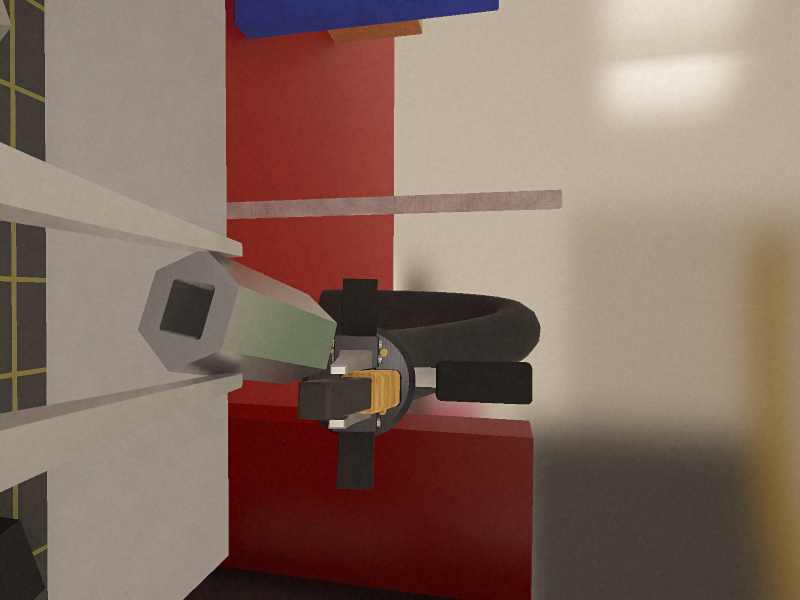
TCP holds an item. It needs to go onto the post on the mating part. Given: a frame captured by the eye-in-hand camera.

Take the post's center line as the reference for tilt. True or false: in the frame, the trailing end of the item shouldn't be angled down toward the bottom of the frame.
False

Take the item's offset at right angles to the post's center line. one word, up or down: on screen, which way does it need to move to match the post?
down

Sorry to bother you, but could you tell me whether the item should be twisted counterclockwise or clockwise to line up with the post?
Counterclockwise

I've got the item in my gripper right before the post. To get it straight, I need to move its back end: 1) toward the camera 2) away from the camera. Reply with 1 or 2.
1

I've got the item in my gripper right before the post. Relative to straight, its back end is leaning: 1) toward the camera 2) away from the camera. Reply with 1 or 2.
2

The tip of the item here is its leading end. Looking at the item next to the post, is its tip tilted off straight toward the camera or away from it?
Its tip is tilted off toward the camera.

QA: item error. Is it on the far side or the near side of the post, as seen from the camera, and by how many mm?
Far side, 1 mm
